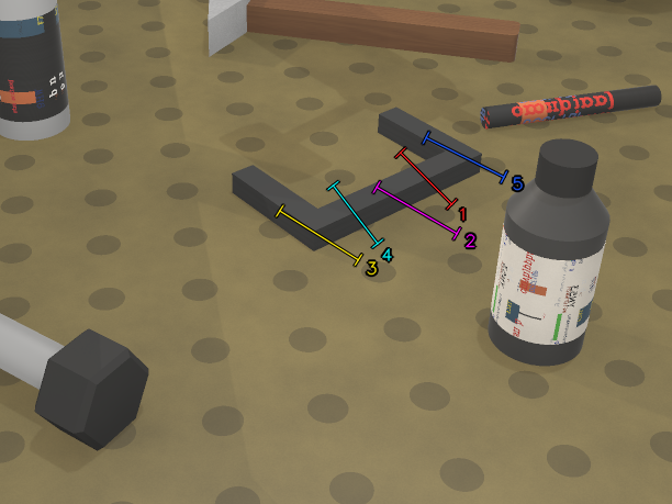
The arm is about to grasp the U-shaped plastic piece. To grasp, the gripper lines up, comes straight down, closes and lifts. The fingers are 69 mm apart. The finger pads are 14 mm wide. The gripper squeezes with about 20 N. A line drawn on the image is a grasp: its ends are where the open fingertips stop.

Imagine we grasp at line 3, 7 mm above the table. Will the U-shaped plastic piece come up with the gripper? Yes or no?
No
